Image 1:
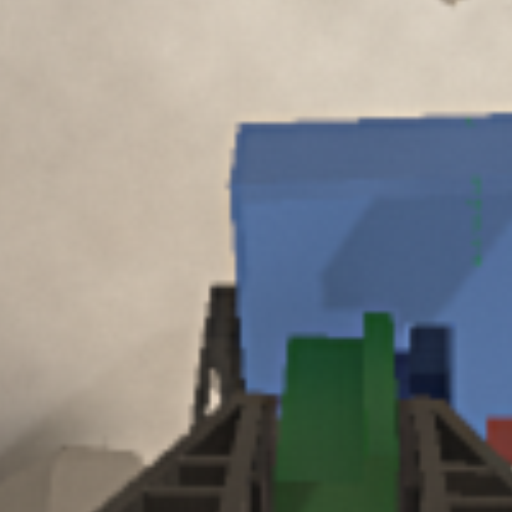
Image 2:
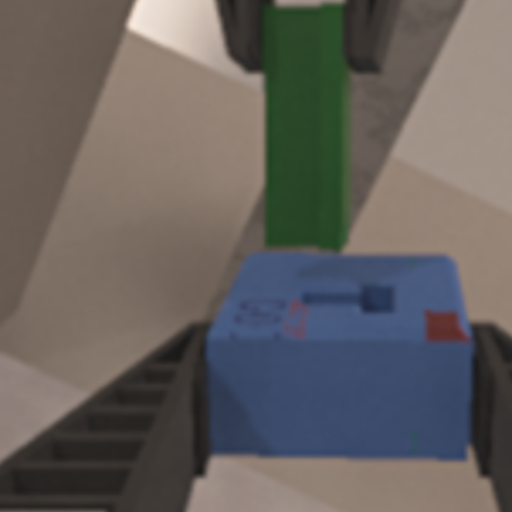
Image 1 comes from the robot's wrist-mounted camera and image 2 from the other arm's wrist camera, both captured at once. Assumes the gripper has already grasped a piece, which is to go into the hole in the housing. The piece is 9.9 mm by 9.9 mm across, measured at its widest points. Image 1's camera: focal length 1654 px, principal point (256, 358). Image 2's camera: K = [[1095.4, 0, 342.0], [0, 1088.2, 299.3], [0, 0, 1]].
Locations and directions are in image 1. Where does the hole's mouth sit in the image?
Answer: (395, 377)

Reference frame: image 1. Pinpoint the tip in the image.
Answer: (339, 358)

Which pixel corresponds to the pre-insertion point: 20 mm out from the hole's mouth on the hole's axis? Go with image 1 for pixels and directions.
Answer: (399, 493)

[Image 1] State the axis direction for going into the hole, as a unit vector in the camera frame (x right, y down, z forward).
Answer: [0.05, -0.52, 0.85]

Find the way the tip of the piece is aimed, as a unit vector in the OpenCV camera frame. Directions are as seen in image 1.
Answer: [0.06, -0.41, 0.91]

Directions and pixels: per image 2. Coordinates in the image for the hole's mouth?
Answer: (347, 296)

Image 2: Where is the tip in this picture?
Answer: (306, 245)

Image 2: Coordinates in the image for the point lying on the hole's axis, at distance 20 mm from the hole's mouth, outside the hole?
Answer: (347, 134)

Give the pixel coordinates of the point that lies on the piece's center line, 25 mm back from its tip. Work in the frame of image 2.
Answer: (306, 42)

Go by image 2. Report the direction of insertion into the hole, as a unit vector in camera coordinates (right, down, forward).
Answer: [0.00, 0.95, 0.30]

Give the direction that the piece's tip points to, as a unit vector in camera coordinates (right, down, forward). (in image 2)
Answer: [-0.01, 0.98, 0.19]

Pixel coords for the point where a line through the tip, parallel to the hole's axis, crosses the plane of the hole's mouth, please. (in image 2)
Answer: (307, 283)

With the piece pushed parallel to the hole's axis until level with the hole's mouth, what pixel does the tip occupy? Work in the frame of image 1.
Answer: (339, 332)

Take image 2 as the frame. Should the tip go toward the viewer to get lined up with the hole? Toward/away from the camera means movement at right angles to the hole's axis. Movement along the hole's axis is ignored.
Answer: yes

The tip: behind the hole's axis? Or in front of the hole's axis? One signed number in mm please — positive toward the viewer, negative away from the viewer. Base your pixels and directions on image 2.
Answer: -5.8

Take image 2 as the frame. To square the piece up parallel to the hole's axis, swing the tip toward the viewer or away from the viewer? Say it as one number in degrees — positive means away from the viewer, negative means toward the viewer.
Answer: +7

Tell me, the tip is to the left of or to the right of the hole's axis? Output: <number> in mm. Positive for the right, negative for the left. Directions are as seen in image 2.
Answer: -5.0

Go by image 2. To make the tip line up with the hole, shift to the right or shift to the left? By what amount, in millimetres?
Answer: right, 5.0 mm

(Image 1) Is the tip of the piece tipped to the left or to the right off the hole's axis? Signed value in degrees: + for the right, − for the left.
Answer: 0

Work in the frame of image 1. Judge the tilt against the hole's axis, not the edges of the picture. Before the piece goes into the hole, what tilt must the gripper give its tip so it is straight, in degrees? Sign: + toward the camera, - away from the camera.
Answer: +7°

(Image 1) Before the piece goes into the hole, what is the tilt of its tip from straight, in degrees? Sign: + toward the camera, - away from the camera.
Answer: -7°
